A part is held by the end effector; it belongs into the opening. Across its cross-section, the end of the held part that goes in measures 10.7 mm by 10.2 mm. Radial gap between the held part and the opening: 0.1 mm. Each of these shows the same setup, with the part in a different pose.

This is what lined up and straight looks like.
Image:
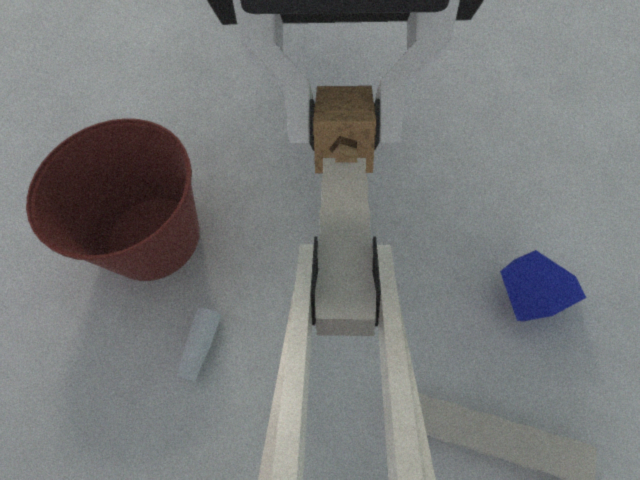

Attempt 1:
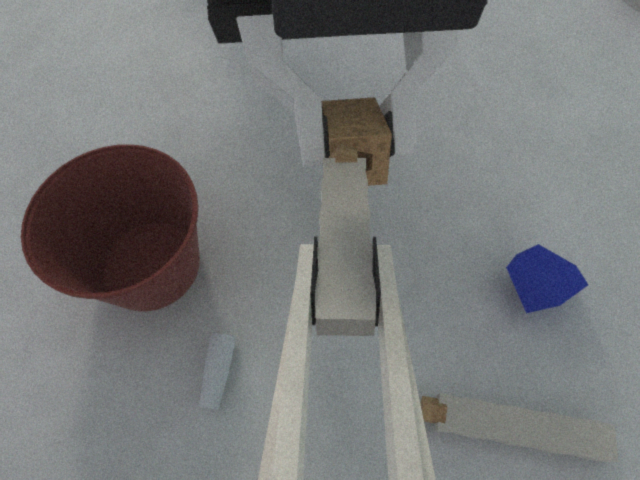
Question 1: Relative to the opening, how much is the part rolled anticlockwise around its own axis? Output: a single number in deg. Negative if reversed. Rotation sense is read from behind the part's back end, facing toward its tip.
0
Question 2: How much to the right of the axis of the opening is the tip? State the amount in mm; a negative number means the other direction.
-4.9

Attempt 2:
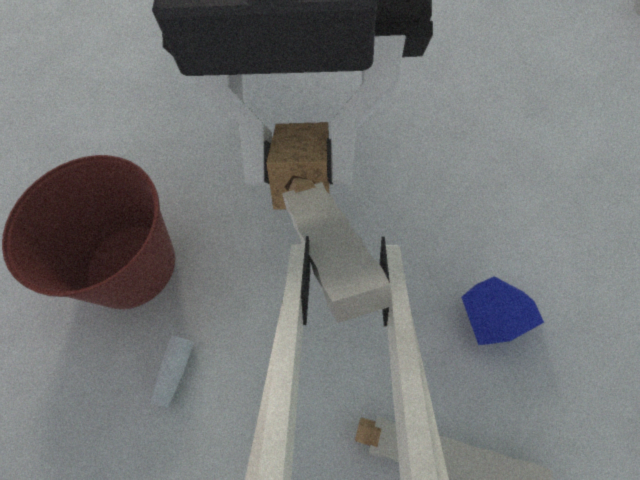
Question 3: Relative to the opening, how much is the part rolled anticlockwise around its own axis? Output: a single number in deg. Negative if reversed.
8
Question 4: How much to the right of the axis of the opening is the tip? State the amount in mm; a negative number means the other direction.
1.0

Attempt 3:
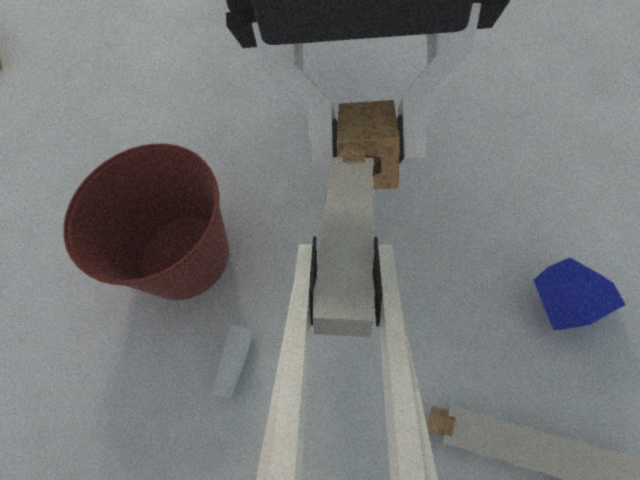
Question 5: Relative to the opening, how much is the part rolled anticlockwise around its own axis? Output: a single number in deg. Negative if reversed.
-4
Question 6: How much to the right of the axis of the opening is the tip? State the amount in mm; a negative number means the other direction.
-6.0

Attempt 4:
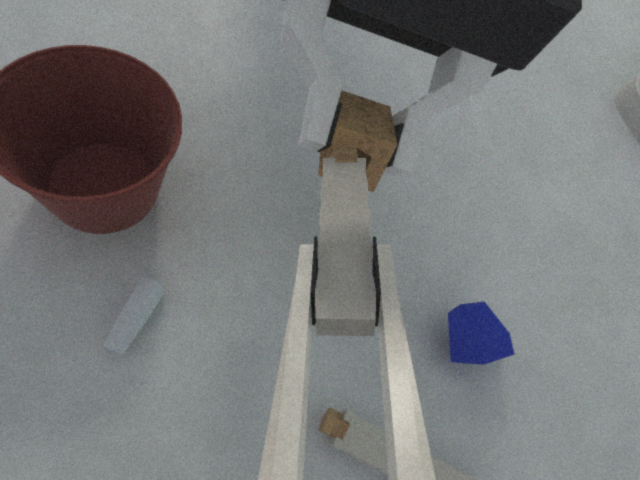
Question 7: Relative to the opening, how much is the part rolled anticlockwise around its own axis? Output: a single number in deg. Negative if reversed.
20
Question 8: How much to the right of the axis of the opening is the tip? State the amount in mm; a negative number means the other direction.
-4.5
